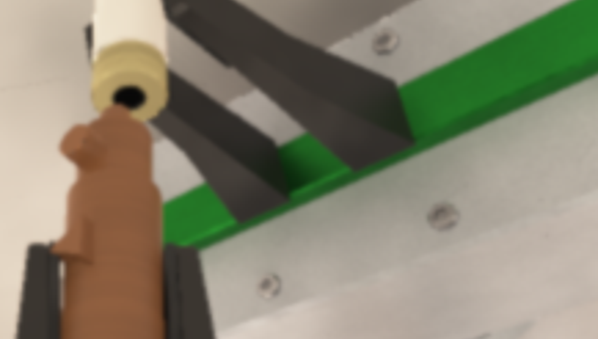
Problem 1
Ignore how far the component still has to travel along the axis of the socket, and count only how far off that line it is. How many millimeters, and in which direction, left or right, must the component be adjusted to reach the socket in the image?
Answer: 1.8 mm, right
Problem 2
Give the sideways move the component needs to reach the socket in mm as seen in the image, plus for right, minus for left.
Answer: +1.8 mm
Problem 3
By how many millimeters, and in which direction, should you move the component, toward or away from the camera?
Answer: 3.0 mm away from the camera
